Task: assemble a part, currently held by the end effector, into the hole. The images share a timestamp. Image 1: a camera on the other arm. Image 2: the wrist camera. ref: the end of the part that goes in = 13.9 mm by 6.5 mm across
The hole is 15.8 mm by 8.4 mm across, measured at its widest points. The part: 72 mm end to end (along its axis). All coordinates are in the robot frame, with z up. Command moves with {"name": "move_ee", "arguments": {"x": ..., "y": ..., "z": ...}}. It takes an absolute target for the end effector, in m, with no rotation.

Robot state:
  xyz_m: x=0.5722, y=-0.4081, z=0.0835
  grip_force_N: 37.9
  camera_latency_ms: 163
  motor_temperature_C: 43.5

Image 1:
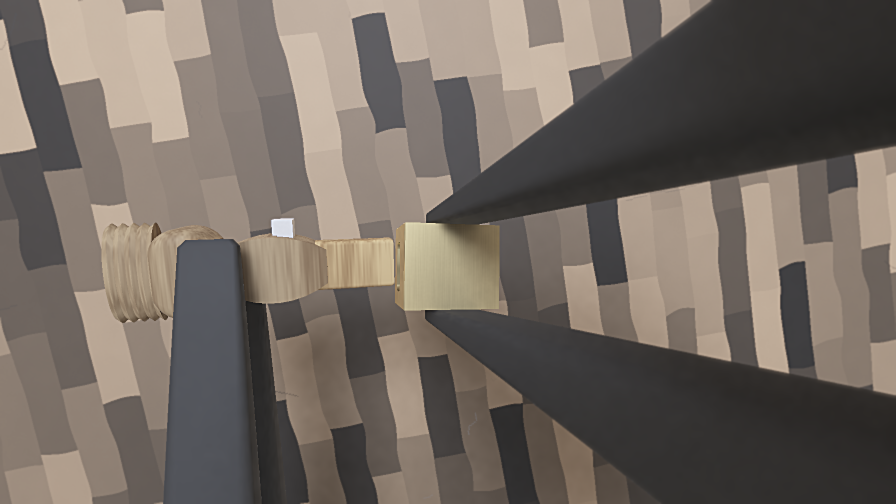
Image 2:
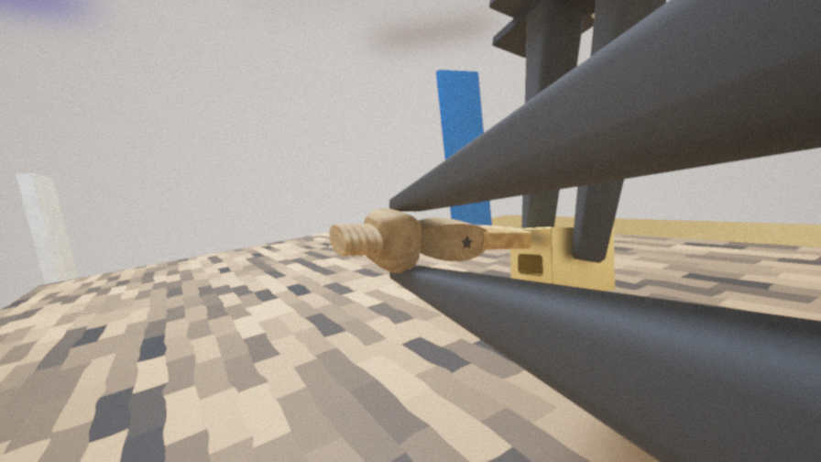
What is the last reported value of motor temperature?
43.5 C
